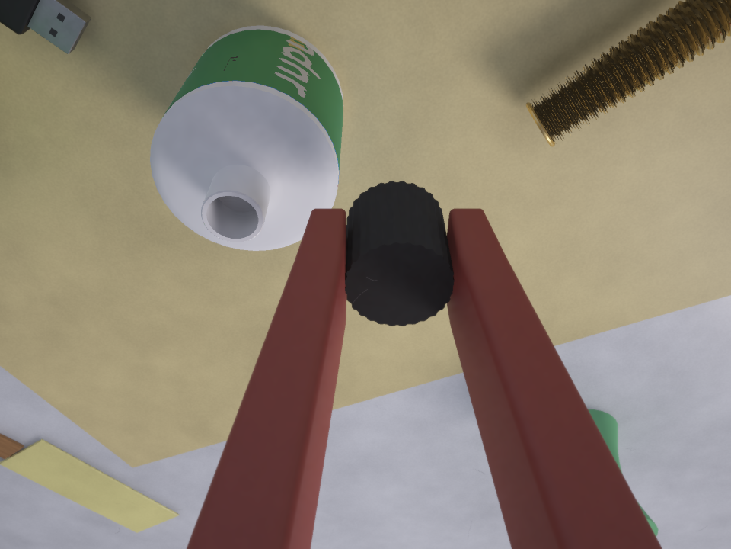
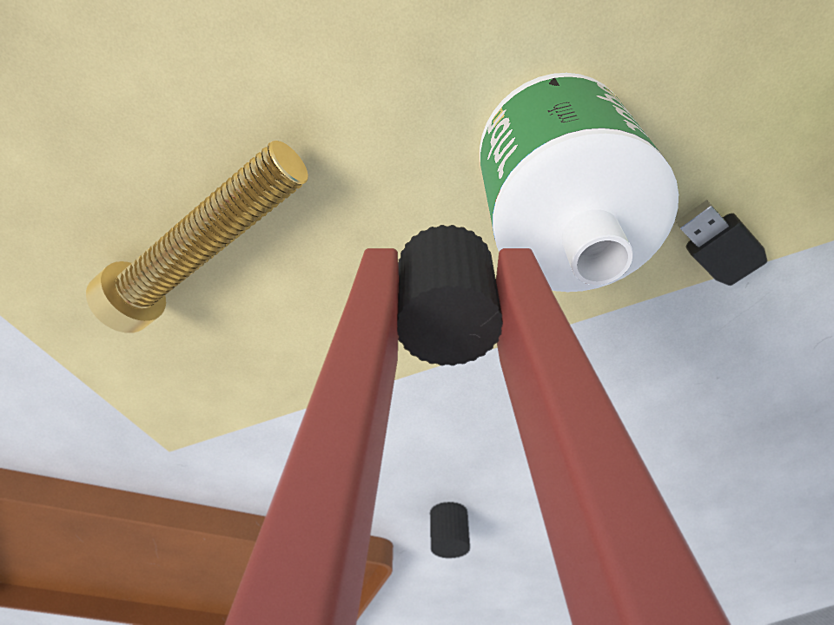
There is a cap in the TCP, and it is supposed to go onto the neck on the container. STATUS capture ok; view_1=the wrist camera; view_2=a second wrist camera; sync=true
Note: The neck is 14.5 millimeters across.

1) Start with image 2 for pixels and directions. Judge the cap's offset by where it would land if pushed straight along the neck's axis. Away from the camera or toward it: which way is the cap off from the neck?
toward
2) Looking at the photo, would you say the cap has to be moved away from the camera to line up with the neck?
Yes
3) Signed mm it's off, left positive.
35 mm
